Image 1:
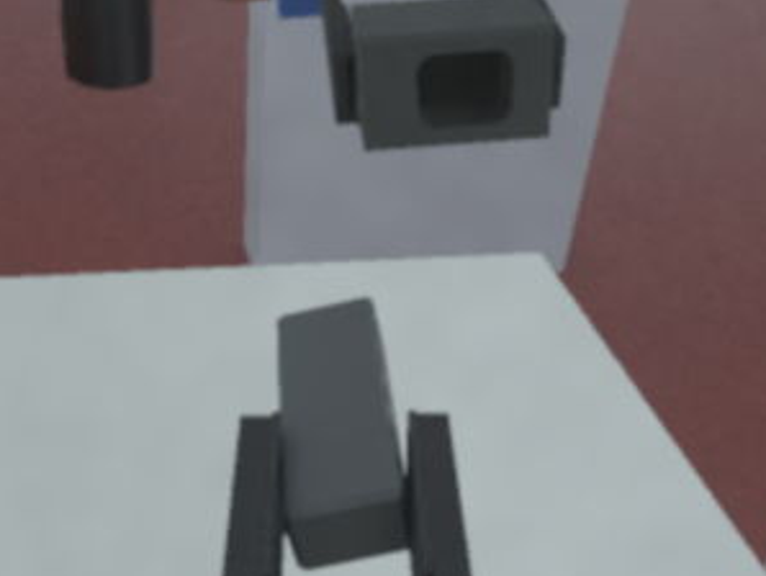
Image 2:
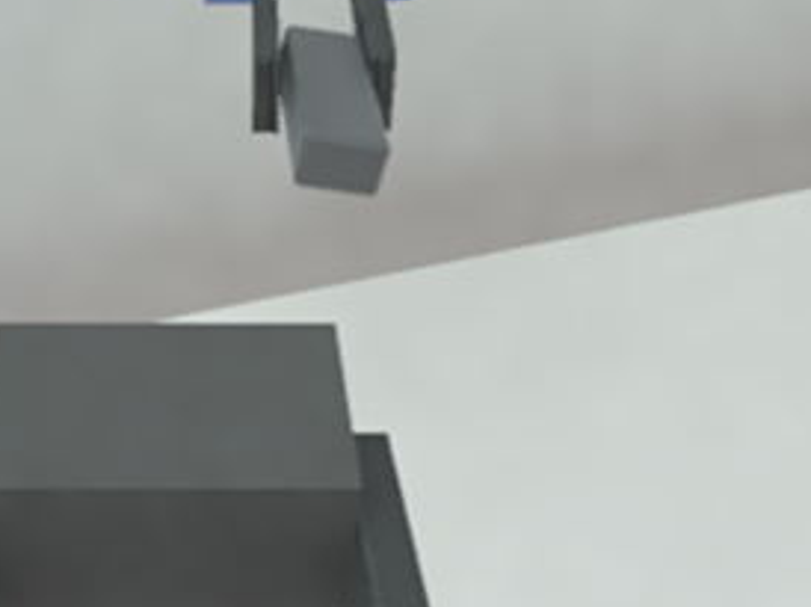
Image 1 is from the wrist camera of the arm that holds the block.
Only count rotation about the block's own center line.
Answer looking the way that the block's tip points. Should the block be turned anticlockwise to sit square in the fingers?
no
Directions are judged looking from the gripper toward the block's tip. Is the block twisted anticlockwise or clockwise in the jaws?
anticlockwise
